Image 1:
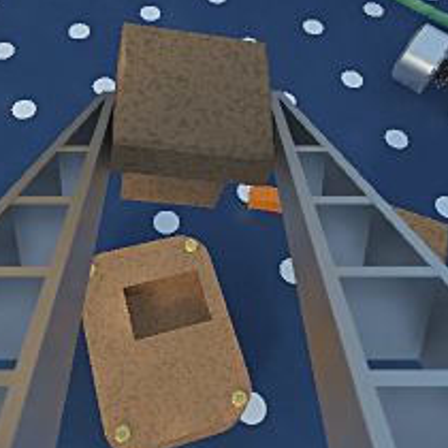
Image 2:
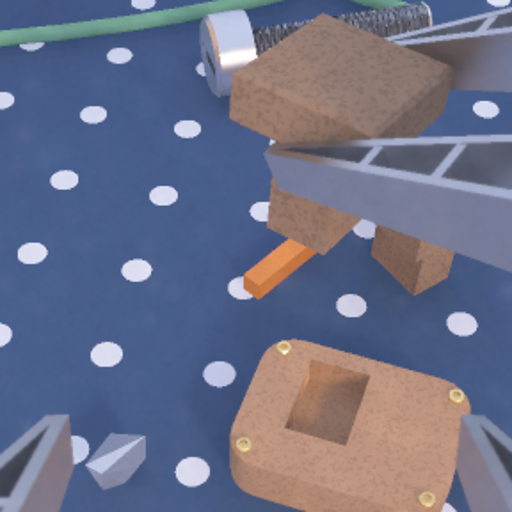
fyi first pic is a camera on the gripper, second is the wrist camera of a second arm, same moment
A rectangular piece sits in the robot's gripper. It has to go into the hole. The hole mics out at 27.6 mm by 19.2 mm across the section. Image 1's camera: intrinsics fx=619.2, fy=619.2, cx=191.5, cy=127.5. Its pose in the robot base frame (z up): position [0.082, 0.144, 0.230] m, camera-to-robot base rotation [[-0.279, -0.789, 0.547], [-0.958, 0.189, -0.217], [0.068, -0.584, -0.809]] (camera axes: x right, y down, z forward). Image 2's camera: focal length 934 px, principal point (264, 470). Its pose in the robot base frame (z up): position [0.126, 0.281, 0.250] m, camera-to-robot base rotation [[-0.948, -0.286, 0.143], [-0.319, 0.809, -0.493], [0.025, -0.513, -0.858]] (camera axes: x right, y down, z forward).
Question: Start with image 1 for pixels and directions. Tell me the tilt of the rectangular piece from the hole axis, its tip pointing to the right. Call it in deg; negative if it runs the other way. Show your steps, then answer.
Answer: Tip at (168, 177)
30 mm back along its center line: (190, 106)
If it were straight, that would be at (173, 107)
The difference has a component of 17.3 px to the right
At about 4.47 px/mm, that's 17.3 / 4.47 = 3.9 mm
Its top leans asin(3.9 / 30) = 7° that way, so its tip points to the left
=> -7

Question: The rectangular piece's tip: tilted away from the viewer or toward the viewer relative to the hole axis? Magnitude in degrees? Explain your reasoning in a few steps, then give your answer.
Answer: Tip at (168, 177)
30 mm back along its center line: (190, 106)
If it were straight, that would be at (173, 107)
The difference has a component of 2.6 px away from the viewer
At about 3.53 px/mm, that's 2.6 / 3.53 = 0.7 mm
Its top leans asin(0.7 / 30) = 1° that way, so its tip points toward the viewer
=> Toward, 1°

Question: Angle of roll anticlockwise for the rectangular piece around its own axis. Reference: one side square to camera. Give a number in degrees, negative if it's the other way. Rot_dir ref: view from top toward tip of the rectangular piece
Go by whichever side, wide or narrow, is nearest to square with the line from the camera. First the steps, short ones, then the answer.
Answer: Across its tip, its midline runs from (122, 172) to (213, 182)
Square to the camera, that would run from (124, 163) to (212, 191)
So it's rolled about 14° anticlockwise
=> +14

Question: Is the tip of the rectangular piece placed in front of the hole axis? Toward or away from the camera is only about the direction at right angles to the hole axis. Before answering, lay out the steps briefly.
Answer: Image 1: tip at (168, 177), hole at (166, 303)
Image 2: tip at (322, 216), hole at (328, 401)
Let g be the gap along the axis, d the offset away from image 1's camera, and s the offset to the right in image 1
s ≈ -2.8 mm
In image 1 it looks 31.8 mm out along the axis: 0.34 g + 0.94 d + 0.02 s = 31.8
In image 2 it looks 43.4 mm out along the axis: 0.58 g + 0.4 d + 0.71 s = 43.4
Solving: g = 73.1 mm, d = 7.4 mm
=> No

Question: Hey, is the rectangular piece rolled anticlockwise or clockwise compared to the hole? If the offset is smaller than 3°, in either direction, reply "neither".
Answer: Clockwise

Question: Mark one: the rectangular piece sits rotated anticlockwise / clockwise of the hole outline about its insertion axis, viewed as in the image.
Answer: clockwise
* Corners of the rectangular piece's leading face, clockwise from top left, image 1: (124, 147), (212, 157), (213, 208), (120, 198)
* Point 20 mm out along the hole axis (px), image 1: (169, 281)
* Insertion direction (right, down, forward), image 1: [-0.07, 0.58, 0.81]
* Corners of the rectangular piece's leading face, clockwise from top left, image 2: (266, 227), (321, 180), (376, 206), (323, 255)
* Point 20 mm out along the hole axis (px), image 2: (334, 360)
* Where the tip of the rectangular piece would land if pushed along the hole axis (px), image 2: (303, 394)
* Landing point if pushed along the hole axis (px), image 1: (160, 283)

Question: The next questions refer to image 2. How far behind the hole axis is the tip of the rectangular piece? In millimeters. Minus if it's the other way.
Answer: +1.3
